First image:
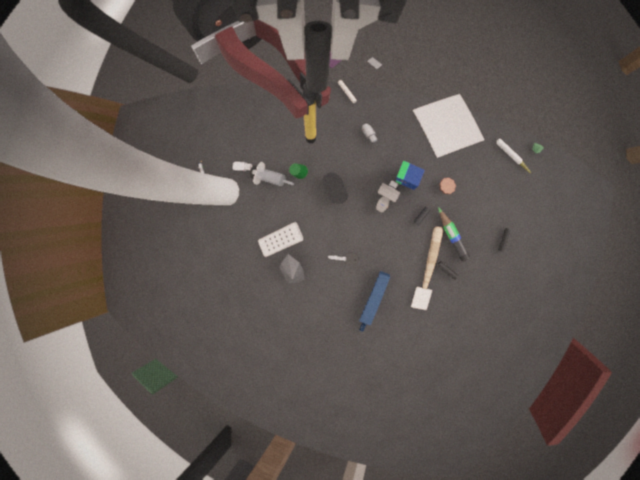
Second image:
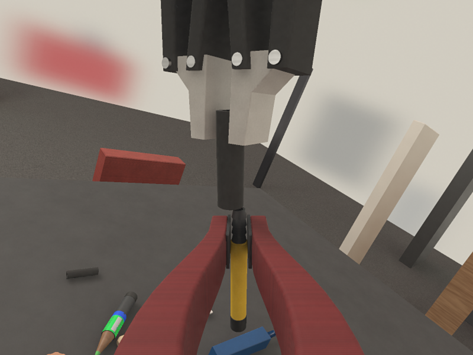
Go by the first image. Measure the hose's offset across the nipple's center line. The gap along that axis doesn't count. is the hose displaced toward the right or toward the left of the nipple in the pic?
toward the right
